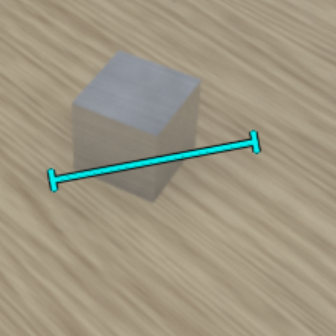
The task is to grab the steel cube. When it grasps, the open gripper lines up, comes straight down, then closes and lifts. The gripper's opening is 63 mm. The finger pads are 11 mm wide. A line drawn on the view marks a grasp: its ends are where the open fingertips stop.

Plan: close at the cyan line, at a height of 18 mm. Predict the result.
It slips out as the fingers close.
